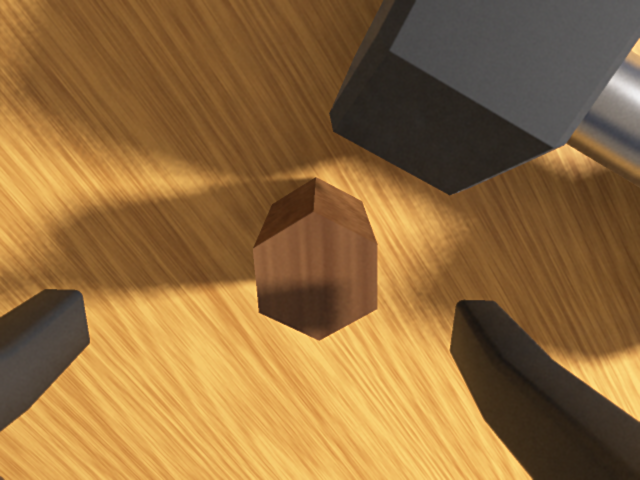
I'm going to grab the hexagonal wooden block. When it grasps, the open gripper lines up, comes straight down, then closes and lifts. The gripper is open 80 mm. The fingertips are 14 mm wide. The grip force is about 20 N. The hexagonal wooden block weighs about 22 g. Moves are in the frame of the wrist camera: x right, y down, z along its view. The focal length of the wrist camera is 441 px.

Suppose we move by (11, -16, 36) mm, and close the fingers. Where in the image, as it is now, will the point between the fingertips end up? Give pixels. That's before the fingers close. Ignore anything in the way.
(321, 248)

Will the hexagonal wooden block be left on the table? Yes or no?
No
